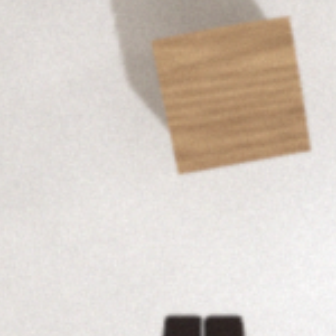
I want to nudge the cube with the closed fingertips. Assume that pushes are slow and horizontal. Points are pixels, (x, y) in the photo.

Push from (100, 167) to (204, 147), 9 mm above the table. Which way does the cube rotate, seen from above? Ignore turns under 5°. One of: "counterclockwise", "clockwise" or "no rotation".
counterclockwise

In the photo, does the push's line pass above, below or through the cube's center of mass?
Below it

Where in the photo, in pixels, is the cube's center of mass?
(229, 90)

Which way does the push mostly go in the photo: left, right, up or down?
right
